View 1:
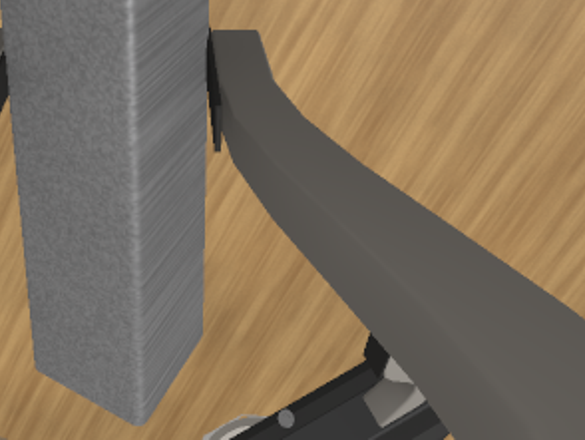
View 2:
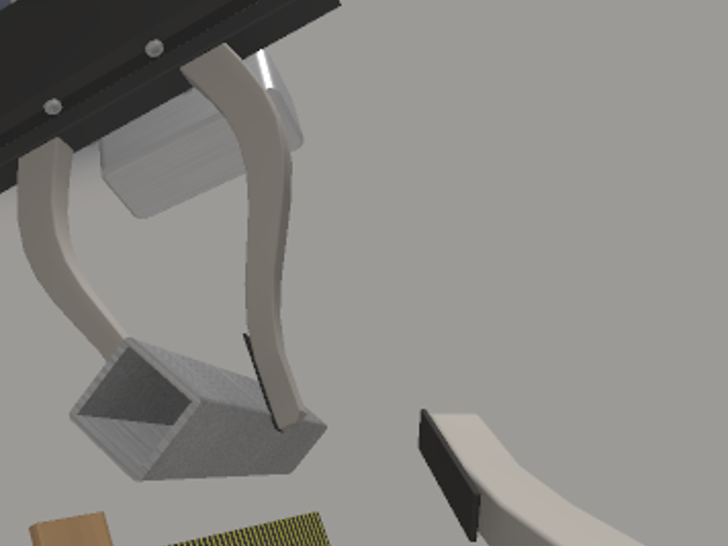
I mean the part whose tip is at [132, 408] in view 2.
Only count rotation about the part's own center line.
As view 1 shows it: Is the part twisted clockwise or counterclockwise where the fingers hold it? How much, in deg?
clockwise, 30°

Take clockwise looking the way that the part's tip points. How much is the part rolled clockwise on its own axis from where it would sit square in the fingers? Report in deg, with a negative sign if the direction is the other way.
30

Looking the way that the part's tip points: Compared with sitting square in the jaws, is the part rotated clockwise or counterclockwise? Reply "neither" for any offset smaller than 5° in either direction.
clockwise
